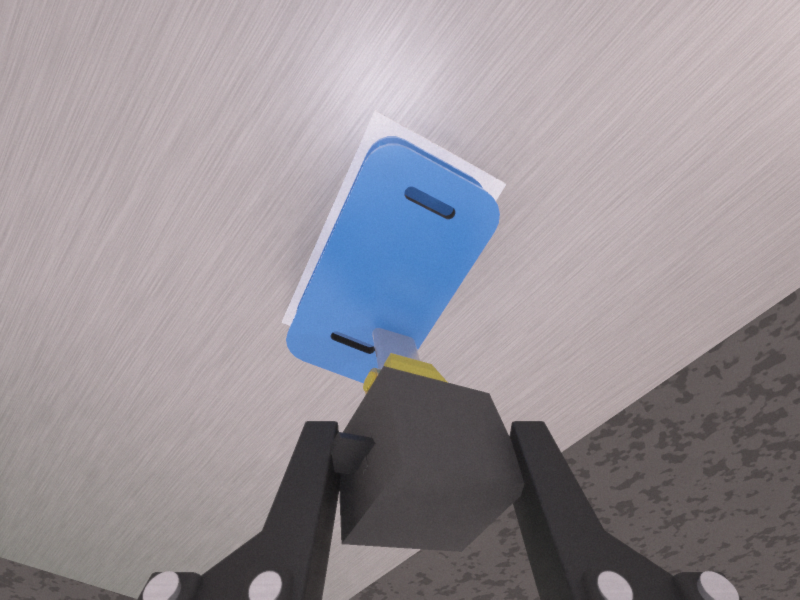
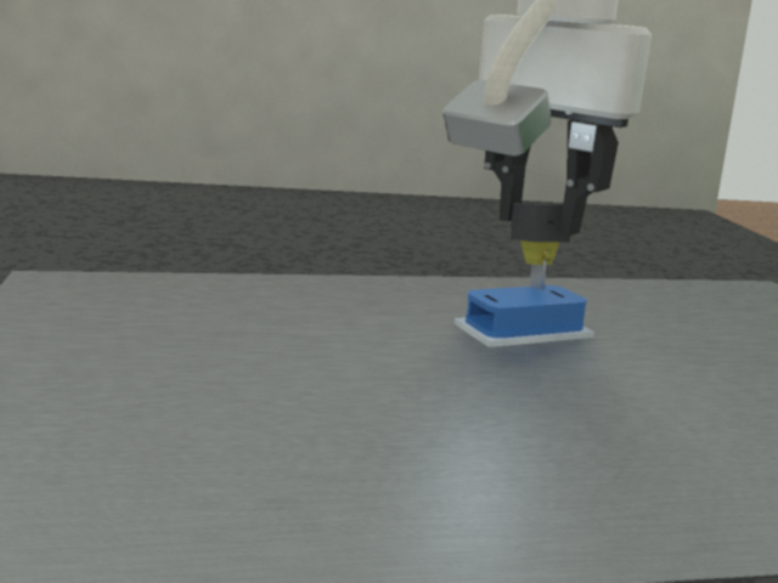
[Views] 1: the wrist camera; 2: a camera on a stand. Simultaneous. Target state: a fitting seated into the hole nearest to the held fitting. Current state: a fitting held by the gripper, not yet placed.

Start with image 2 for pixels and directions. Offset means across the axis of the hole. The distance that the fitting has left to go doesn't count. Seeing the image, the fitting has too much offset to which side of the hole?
The left
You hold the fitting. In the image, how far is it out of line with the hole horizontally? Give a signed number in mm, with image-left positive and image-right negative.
+14 mm
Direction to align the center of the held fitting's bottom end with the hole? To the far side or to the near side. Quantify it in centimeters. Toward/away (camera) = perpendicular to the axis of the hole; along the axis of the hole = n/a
0.3 cm to the near side
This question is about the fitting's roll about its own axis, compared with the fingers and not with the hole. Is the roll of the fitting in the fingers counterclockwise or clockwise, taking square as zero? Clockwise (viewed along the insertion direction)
Clockwise
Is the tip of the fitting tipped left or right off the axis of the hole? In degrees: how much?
4.1 degrees right
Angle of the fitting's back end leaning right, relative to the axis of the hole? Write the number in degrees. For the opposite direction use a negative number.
-4.1
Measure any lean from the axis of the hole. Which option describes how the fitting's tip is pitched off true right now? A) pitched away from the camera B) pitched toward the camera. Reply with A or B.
B
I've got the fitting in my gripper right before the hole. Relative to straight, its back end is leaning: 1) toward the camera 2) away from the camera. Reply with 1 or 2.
2
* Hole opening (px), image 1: [353, 342]
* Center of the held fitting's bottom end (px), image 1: [393, 336]
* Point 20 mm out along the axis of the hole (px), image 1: [348, 381]
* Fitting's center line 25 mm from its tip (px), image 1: [407, 392]
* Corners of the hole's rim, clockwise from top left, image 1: [333, 329], [376, 347], [371, 355], [329, 338]
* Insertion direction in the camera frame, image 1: [-0.04, -0.48, 0.88]
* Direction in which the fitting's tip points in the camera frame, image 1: [-0.16, -0.56, 0.81]
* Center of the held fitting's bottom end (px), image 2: [537, 288]
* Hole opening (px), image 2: [557, 294]
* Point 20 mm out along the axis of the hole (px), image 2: [560, 266]
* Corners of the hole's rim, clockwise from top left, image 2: [548, 291], [552, 290], [565, 297], [561, 297]
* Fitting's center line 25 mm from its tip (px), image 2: [539, 253]
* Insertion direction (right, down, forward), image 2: [-0.07, 0.96, 0.28]
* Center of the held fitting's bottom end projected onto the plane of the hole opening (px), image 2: [537, 290]
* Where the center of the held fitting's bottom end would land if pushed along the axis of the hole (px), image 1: [393, 333]
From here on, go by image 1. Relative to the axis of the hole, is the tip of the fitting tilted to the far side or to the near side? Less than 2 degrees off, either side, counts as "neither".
Near side
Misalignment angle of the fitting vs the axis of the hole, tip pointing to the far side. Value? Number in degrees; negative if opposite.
-5.2
